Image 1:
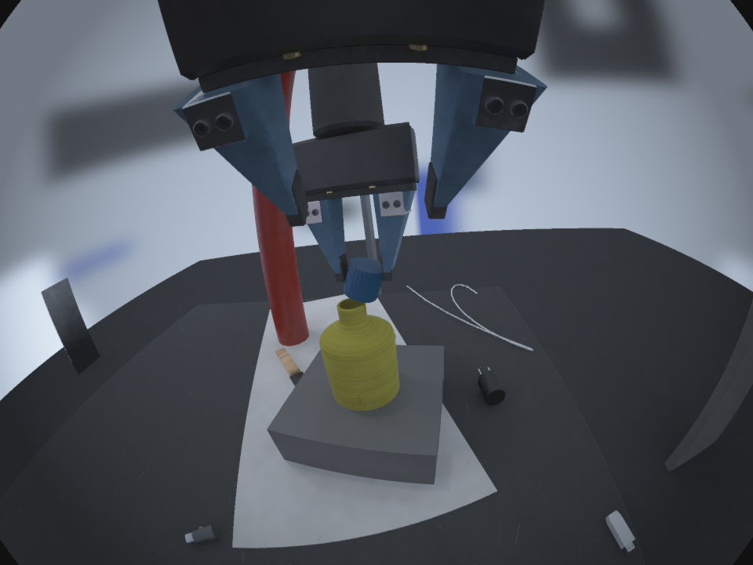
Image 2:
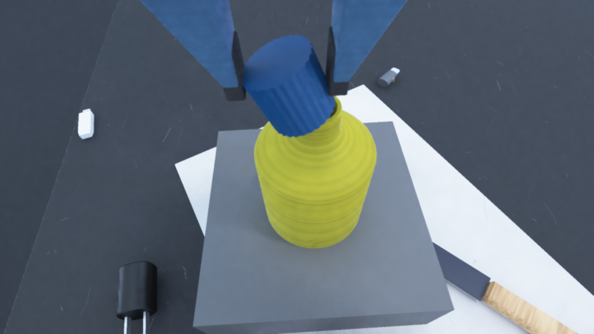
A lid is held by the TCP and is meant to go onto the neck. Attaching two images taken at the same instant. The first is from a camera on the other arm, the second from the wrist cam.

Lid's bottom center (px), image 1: [360, 293]
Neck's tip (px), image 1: [350, 303]
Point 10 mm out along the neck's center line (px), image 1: [349, 292]
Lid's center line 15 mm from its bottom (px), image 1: [364, 278]
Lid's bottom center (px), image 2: [302, 110]
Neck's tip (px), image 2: [316, 106]
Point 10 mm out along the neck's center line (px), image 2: [316, 89]
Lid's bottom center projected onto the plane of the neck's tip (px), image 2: [302, 119]
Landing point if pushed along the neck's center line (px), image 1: [361, 299]
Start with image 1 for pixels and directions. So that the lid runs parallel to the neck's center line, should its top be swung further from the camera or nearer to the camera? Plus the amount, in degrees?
Further, 9°
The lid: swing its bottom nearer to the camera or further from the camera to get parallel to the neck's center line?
Nearer
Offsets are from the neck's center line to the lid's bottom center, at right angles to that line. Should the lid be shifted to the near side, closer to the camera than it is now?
Yes
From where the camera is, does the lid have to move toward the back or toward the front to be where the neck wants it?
front
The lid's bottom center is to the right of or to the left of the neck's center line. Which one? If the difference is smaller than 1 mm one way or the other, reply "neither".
Right
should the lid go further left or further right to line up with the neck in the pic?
further left
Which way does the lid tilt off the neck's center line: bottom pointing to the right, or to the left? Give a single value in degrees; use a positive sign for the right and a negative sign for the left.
-20
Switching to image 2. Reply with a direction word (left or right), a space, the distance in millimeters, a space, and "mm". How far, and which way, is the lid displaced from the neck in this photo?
left 6.1 mm
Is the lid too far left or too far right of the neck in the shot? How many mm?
Left, 6.1 mm
